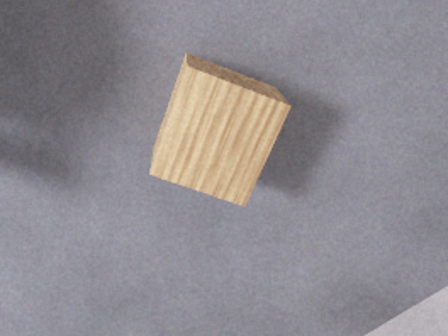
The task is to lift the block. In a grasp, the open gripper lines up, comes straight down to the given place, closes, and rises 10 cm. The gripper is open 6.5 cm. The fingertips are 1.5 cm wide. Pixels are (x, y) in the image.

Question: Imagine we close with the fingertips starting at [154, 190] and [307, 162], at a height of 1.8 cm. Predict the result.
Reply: It slips out as the fingers close.
